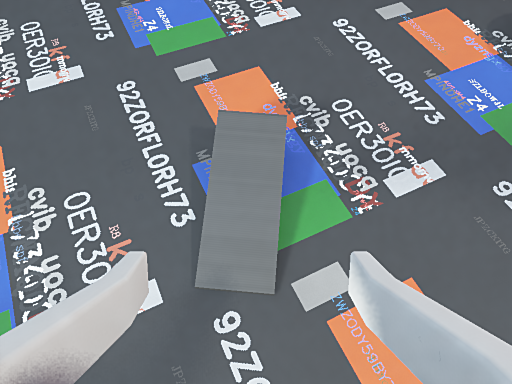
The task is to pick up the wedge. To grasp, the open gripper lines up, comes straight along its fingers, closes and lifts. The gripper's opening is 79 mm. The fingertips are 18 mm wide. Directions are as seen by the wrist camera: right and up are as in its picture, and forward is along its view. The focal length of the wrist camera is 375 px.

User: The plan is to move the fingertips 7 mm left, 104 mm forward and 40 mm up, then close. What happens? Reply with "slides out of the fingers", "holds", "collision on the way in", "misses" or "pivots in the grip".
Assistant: holds
